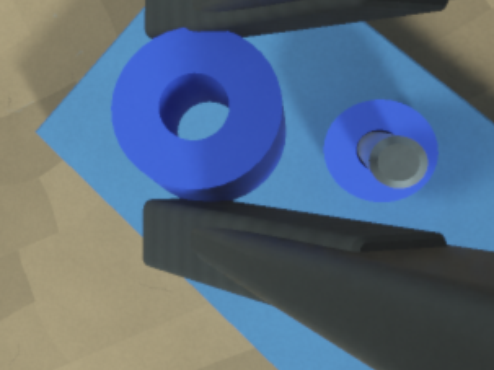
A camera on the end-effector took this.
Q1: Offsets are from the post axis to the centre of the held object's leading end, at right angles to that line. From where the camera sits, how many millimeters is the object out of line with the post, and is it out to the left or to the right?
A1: 23 mm, to the left
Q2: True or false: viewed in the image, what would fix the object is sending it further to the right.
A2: True
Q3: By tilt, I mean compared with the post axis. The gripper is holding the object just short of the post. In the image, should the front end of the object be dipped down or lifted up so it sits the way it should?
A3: up
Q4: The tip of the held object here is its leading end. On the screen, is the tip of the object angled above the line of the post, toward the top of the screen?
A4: No
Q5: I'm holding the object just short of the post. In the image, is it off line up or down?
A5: up
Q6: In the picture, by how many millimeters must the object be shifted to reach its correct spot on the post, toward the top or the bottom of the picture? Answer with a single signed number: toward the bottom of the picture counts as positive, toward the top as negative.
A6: +4 mm
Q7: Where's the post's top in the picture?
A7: (398, 162)
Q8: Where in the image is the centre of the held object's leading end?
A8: (208, 131)
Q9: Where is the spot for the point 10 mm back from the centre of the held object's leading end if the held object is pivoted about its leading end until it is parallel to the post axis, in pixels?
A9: (196, 132)
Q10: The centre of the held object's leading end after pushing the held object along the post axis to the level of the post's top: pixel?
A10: (217, 130)
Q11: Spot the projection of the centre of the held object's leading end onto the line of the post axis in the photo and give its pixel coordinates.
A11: (403, 165)
